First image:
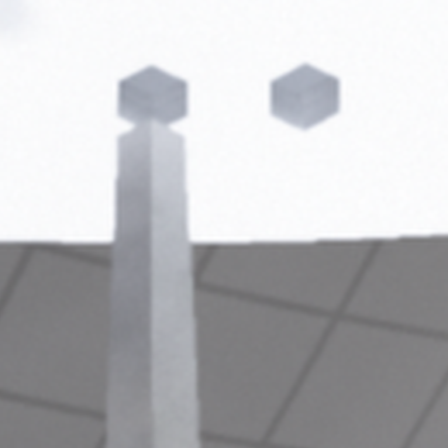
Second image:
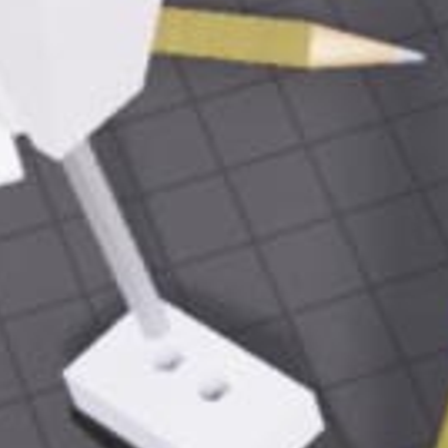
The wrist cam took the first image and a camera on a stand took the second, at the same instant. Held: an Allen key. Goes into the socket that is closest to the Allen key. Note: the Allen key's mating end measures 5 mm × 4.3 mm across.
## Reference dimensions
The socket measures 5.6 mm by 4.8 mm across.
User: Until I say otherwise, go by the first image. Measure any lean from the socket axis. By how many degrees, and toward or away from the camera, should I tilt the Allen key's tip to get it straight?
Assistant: 3 degrees, away from the camera.

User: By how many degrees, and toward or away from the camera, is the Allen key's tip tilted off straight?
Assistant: 3 degrees, toward the camera.

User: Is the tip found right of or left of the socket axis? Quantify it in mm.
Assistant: 0 mm

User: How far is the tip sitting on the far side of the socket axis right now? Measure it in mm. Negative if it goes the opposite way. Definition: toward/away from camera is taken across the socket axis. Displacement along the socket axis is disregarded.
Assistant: 0

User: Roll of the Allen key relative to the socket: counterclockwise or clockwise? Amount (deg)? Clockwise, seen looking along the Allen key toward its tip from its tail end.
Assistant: 0°
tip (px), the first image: (151, 149)
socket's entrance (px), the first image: (152, 99)
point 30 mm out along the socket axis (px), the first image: (150, 357)
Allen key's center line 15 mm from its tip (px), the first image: (151, 288)
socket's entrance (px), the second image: (167, 359)
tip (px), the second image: (156, 329)
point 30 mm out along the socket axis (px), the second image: (119, 229)
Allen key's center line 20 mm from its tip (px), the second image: (119, 247)
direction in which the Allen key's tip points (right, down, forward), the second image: [0.27, 0.59, 0.76]
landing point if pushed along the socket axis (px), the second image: (167, 359)
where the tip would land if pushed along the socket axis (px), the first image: (151, 98)

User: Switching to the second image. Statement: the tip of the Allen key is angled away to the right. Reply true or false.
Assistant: true

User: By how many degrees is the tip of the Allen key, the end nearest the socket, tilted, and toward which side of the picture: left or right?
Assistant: 3° to the right

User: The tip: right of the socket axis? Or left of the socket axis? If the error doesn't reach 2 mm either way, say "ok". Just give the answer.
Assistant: ok

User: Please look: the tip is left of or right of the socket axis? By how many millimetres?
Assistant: 0 mm
